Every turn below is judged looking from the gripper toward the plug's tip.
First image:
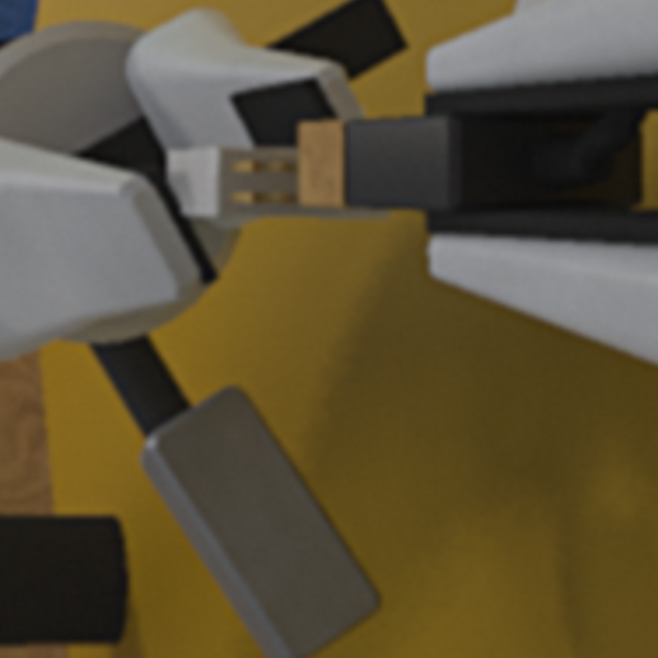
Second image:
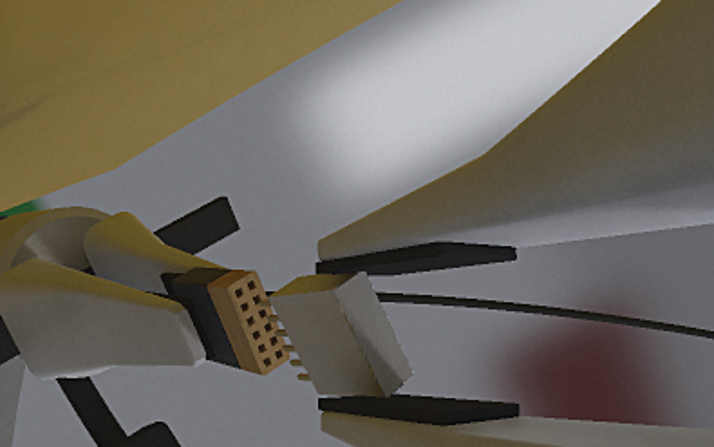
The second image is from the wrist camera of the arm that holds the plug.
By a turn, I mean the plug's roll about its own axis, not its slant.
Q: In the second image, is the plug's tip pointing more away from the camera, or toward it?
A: away

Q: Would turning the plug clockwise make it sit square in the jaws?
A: yes

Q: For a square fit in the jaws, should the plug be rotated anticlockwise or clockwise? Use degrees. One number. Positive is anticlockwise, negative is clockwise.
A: -30

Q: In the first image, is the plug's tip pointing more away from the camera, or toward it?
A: toward
